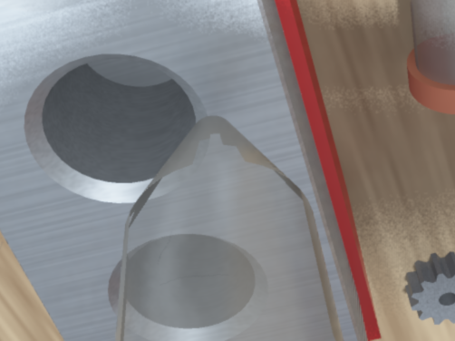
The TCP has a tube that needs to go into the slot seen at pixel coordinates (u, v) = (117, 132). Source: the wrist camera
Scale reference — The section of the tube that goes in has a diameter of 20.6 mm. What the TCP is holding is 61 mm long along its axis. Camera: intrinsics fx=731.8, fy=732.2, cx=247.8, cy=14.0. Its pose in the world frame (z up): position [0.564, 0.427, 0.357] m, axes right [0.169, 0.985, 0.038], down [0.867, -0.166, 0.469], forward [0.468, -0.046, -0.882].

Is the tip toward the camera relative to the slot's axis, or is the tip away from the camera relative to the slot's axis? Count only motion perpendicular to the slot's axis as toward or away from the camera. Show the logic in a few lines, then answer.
Tip at [212, 131], slot at [117, 132]
Gap along the axis ≈ 3.9 mm
Pushed straight in, it lands at [212, 113]
Its miss has a component of 27.2 px toward the camera
Scale that way ≈ 6.02 px/mm
Offset = 27.2 / 6.02 = 4.5 mm
Answer: Toward

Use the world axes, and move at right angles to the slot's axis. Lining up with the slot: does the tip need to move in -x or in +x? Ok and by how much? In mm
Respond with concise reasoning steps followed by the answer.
Move right ≈ -12.4 mm, along [0.30, 0.95, 0.00]
Move away from the camera ≈ 4.5 mm, along [0.95, -0.30, 0.00]
x: -12.4 × 0.3 + 4.5 × 0.95 = 0.6 mm
Answer: +x, 0.6 mm

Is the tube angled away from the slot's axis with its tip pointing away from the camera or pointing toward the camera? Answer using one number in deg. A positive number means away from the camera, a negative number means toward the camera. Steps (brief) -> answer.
If it were straight, the tube would be seen about 37° from end-on
It's seen about 37° from end-on
Its tail end leans 37 - 37 = 0°
Answer: 0

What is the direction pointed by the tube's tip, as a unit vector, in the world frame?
[-0.01, -0.05, -1.00]

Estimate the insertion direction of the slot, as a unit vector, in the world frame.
[0.00, 0.00, -1.00]

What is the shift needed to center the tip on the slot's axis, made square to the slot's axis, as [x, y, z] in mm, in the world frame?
[0.5, -13.2, 0.0]

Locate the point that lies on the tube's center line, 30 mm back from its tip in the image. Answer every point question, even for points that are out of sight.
[227, 325]

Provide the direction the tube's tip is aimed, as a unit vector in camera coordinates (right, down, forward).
[-0.09, -0.46, 0.88]

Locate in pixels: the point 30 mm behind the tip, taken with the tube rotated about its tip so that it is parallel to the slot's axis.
[210, 327]
